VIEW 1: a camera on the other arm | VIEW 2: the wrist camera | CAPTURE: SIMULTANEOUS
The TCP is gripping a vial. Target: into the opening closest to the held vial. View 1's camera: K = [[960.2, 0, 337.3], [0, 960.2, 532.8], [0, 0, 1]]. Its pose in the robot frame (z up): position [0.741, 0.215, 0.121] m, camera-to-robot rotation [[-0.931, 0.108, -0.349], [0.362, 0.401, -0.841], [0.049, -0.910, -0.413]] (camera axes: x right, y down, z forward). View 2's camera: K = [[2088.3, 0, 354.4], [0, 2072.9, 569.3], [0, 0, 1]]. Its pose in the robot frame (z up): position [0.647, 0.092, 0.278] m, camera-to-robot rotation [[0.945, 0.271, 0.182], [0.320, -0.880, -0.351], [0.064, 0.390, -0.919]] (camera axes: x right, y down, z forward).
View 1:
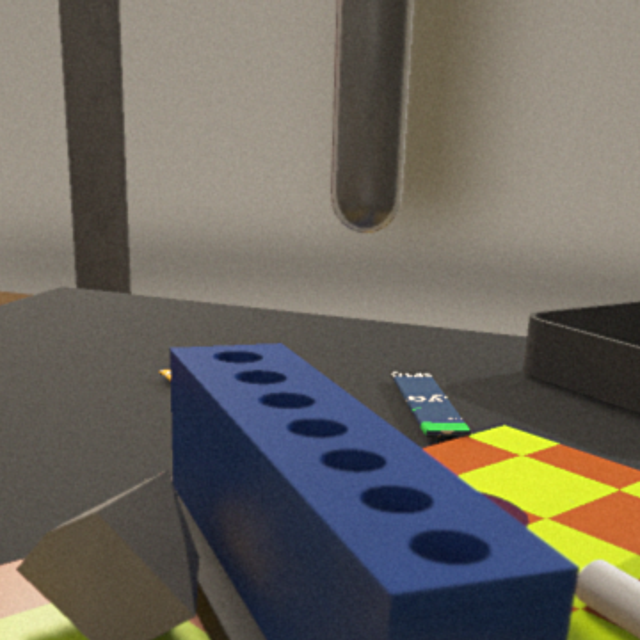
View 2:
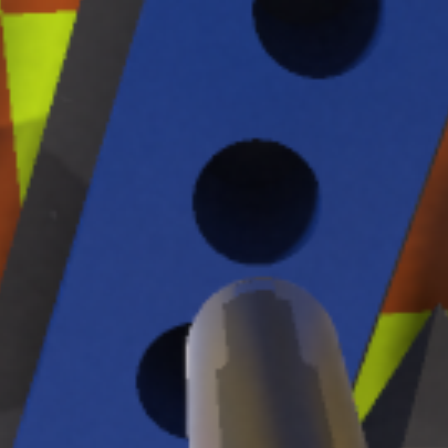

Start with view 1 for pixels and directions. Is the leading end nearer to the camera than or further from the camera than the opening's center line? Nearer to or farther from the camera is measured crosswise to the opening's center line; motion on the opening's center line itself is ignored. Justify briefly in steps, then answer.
View 1: leading end at (364, 232), opening at (353, 460)
View 2: leading end at (259, 332), opening at (257, 203)
Let g be the gap along the axis, d the offset away from view 1's camera, and s the offset to the right in view 1
s ≈ -0.4 mm
In view 1 it looks 42.7 mm out along the axis: 0.94 g + 0.34 d = 42.7
In view 2 it looks -0.9 mm across the axis (right is positive): -0.72 d - 0.69 s = -0.9
Solving: g = 44.8 mm, d = 1.6 mm
=> further
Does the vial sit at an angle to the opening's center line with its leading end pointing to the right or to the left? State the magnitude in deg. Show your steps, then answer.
Leading end at (364, 232)
30 mm back along its center line: (372, 53)
If it were straight, that would be at (374, 53)
The difference has a component of 2.3 px to the left
At about 5.73 px/mm, that's 2.3 / 5.73 = 0.4 mm
Its back end leans asin(0.4 / 30) = 1° that way, so its leading end points to the right
=> 1° right
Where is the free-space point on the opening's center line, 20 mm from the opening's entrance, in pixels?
(358, 364)
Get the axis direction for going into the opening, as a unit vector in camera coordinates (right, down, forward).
[-0.05, 0.91, 0.41]
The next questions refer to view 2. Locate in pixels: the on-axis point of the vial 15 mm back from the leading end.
(267, 383)
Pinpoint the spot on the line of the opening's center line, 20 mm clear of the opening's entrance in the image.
(261, 248)
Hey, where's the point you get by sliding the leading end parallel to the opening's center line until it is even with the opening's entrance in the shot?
(250, 216)
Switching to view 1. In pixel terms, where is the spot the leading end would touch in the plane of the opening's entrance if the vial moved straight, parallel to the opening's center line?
(351, 457)
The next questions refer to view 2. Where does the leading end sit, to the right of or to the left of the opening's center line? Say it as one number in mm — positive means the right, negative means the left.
-0.8
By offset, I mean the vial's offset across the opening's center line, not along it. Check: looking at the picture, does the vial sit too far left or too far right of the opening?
Too far left
